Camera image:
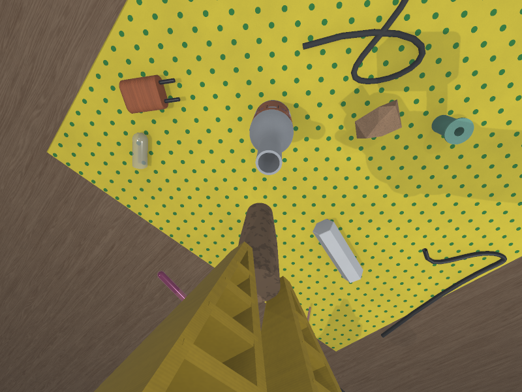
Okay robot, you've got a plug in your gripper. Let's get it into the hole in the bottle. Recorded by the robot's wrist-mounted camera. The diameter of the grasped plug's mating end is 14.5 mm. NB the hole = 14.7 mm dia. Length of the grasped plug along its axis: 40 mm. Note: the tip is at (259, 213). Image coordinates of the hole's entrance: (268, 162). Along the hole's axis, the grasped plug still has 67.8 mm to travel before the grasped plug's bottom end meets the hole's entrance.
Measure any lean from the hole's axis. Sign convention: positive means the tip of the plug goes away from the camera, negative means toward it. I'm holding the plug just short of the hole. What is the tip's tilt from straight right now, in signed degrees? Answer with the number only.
-1.7
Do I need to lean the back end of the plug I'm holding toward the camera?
Yes.
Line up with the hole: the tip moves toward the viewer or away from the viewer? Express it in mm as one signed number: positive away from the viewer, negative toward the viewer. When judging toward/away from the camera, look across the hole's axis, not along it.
2
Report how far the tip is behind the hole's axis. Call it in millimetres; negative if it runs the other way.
-2
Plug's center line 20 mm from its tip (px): (258, 243)
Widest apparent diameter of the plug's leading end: 26 px
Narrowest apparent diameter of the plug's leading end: 21 px
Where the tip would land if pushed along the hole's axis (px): (266, 159)
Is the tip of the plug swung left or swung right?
It's swung left.
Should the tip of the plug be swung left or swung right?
It should be swung right.
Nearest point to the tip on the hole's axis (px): (263, 218)
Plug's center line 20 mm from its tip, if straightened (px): (256, 242)
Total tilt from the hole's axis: 2.6°
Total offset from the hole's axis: 3 mm
